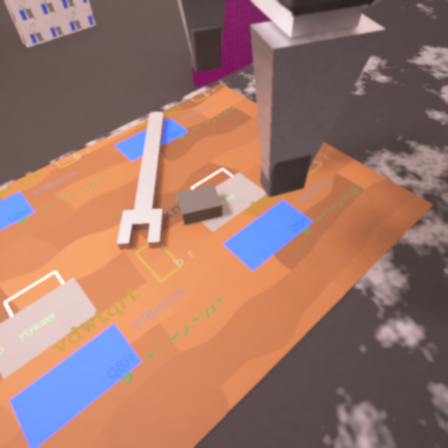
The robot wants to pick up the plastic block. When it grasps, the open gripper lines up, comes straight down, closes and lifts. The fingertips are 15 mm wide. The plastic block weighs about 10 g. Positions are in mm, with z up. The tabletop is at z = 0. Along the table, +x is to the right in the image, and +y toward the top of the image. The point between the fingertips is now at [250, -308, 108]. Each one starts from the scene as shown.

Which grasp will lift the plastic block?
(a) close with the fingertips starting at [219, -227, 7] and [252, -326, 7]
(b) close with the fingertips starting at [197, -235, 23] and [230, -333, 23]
(a)

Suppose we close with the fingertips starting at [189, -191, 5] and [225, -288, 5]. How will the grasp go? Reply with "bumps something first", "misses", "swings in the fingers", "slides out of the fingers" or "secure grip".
bumps something first

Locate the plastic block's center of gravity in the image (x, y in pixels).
[199, 204]

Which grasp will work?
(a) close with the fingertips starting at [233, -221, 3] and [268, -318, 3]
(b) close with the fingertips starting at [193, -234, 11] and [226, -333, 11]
(b)

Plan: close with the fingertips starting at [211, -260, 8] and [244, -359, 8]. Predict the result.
It's held firmly, and lifts cleanly.

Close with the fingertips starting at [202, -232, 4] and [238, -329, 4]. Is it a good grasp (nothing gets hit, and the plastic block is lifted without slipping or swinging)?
Yes.

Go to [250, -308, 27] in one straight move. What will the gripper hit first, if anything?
Nothing

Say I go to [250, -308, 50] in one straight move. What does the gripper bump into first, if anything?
Nothing
